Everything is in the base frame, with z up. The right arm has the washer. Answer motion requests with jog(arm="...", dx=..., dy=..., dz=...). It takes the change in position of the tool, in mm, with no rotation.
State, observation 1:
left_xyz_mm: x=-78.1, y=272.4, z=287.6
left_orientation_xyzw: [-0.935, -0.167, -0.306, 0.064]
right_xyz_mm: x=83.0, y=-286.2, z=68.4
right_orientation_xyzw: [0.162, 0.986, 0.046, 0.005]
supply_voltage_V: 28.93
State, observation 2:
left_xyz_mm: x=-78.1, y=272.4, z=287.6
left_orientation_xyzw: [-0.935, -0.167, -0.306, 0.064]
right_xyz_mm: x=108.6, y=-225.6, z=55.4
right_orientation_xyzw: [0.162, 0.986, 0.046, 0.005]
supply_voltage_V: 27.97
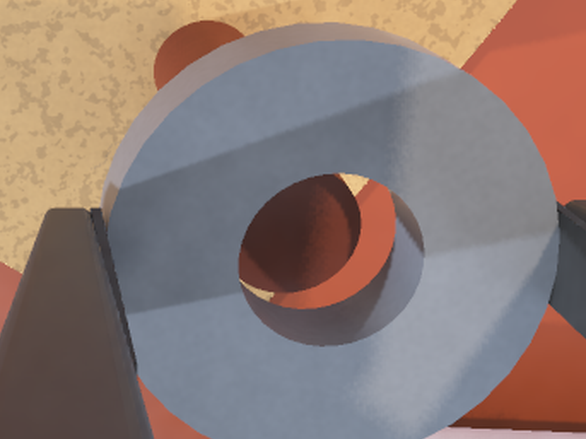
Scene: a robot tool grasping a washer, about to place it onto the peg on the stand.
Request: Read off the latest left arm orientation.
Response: [-0.935, -0.167, -0.306, 0.064]
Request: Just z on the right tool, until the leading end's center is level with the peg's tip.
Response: jog(arm="right", dx=0.0, dy=0.0, dz=-5.5)
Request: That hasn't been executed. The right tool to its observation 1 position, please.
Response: jog(arm="right", dx=-25.6, dy=-60.6, dz=13.0)
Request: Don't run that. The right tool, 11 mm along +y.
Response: jog(arm="right", dx=0.0, dy=11.0, dz=0.0)
